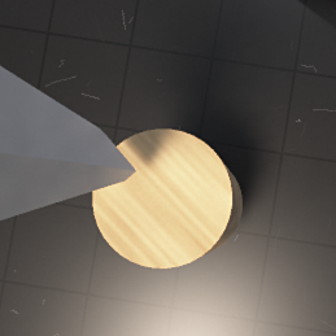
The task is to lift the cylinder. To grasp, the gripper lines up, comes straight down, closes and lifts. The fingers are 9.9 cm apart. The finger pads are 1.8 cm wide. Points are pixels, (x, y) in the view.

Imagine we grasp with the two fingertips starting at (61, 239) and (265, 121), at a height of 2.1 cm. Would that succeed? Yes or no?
Yes
